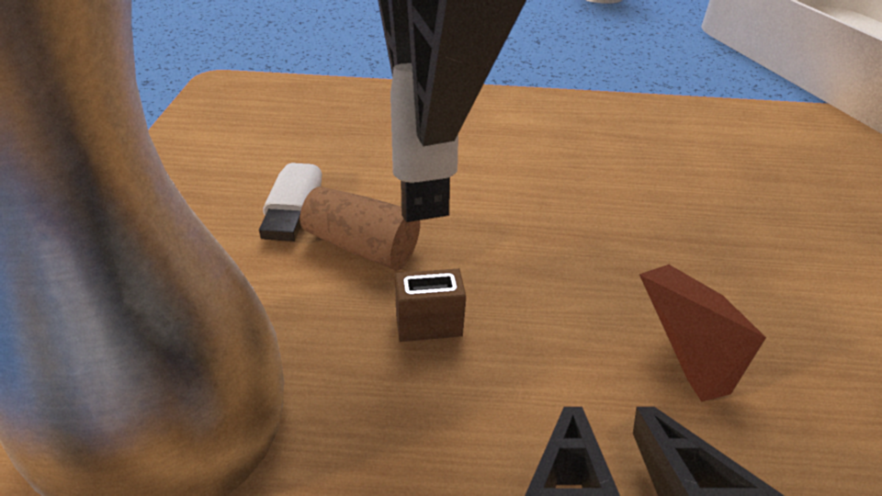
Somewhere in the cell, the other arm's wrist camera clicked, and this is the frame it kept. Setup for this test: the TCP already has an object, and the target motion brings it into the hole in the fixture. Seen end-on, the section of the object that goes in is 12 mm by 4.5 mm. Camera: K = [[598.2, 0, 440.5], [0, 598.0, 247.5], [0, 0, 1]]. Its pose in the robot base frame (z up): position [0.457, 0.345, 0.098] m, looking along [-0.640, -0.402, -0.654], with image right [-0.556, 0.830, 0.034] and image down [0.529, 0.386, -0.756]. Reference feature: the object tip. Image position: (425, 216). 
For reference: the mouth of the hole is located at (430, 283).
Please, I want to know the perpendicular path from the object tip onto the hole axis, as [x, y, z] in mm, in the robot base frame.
[0.9, 2.7, 0.0]

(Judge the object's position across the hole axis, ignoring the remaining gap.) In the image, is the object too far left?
Yes

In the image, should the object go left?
No

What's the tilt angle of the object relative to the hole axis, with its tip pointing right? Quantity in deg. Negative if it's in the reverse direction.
1

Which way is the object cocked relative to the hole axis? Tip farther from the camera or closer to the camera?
closer

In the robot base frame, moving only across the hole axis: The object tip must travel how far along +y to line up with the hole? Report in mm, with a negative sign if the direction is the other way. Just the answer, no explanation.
2.7

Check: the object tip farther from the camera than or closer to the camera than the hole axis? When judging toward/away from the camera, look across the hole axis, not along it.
farther

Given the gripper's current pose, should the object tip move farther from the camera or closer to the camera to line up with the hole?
closer

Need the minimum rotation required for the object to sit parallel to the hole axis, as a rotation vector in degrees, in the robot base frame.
[-7, 9, 0]

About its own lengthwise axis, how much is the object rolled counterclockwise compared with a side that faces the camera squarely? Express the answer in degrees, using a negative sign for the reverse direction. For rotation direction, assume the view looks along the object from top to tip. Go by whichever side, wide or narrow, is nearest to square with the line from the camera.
19

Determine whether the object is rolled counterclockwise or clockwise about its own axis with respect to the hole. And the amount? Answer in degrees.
counterclockwise, 12°
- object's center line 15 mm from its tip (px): (425, 162)
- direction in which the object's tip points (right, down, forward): [-0.01, 0.87, 0.50]
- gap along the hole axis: 22.5 mm
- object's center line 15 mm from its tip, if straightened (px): (426, 167)
